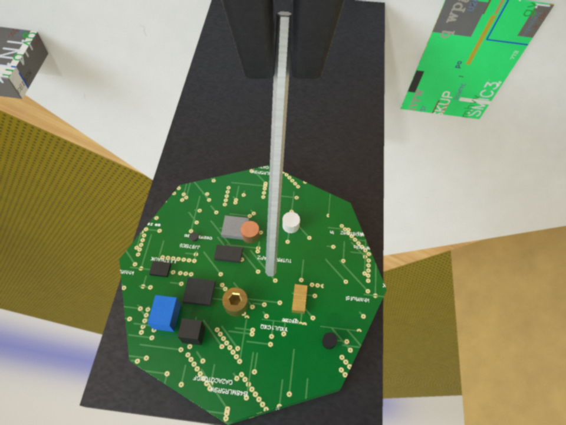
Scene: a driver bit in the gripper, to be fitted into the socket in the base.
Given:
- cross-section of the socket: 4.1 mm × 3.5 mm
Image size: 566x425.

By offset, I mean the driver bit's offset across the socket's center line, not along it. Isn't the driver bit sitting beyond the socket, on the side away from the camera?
Yes

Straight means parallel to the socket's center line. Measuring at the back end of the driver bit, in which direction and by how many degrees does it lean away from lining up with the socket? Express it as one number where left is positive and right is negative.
-6°

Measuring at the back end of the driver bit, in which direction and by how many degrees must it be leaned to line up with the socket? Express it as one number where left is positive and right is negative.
+6°

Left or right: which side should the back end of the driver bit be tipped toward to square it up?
Left

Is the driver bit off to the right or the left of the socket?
It's off to the right.

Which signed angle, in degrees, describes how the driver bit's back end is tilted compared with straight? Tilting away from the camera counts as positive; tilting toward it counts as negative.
+19°

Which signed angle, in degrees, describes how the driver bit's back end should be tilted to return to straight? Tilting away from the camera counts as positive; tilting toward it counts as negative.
-19°
